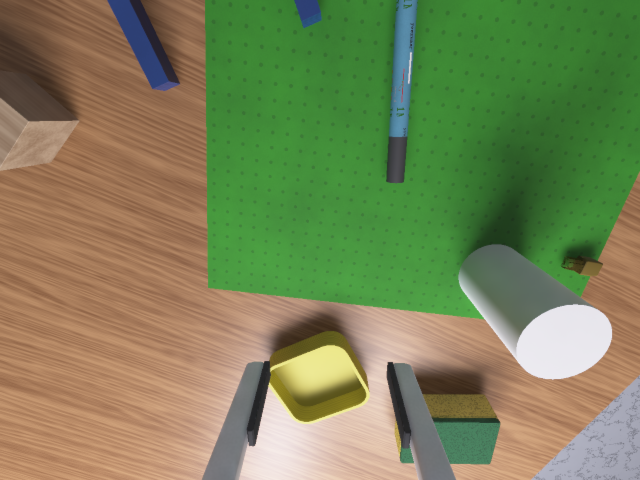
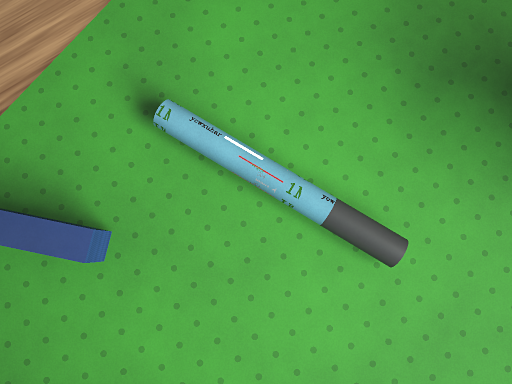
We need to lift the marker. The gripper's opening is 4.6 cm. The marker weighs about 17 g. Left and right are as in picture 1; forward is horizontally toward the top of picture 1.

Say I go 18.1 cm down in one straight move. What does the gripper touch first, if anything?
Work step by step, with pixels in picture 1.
Path of the gripper's tip: (328, 368) to (328, 224)
Height above the table: 20.6 cm to 2.5 cm
Nothing is in the way.
Answer: Nothing
